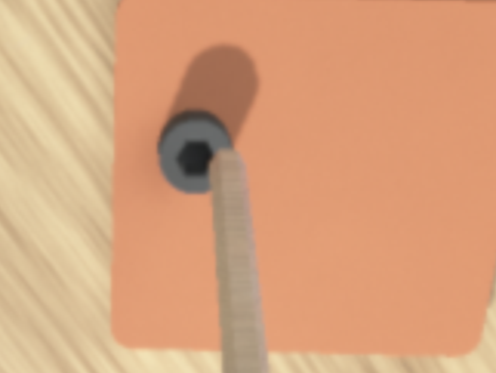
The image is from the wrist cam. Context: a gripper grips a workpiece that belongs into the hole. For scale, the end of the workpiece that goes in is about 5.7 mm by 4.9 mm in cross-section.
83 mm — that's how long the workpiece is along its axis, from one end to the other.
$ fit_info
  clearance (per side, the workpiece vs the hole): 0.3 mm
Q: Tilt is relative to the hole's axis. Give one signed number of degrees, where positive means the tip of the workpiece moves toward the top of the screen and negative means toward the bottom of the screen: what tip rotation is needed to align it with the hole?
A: -15.3

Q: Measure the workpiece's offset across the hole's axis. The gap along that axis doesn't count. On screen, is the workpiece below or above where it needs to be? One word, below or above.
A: above

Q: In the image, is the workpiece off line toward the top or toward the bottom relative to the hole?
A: Toward the top

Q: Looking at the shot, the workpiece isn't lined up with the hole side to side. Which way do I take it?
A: Left

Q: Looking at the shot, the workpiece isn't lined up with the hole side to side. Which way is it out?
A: Right

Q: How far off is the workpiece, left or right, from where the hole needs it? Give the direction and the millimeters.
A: 4.2 mm right
